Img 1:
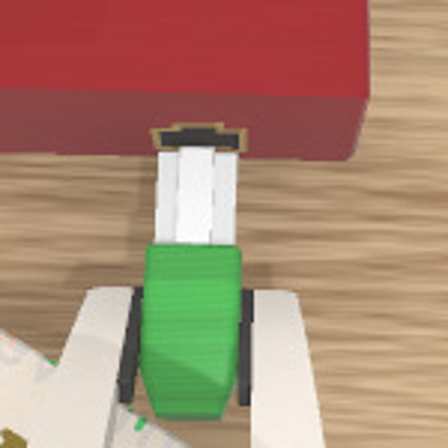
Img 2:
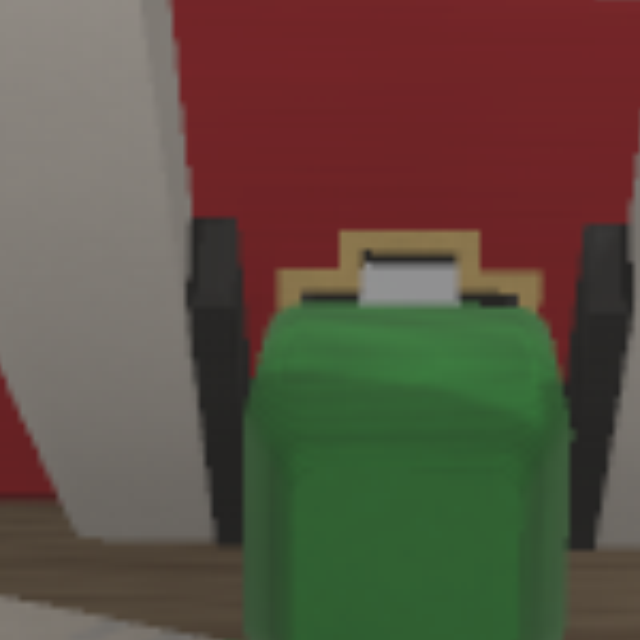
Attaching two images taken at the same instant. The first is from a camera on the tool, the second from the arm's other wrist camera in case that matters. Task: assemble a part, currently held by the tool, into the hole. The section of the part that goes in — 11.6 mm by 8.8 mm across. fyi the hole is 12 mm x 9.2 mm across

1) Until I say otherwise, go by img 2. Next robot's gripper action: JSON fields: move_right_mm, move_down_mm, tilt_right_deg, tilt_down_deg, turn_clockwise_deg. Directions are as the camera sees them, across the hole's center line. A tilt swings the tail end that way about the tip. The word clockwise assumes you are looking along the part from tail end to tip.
{"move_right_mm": 0.0, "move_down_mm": 0.1, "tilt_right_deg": 0, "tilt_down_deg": 0, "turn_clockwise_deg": 0}
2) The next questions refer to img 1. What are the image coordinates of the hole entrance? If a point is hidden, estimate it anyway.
(199,140)
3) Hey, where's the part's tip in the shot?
(198,158)
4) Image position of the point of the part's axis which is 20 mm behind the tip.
(193,286)
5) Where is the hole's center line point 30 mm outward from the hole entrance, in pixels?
(192,333)
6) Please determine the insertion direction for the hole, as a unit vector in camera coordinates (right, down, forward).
[0.01, -0.96, 0.29]
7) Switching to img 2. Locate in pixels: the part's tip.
(408,363)
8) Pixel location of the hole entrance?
(408,353)
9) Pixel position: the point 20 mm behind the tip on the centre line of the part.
(407,454)
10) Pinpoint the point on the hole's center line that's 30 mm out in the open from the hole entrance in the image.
(408,493)
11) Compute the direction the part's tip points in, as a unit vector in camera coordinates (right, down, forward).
[-0.01, -0.29, 0.96]
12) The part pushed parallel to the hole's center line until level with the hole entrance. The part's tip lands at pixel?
(408,352)
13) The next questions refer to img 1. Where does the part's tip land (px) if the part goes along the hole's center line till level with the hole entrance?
(199,139)
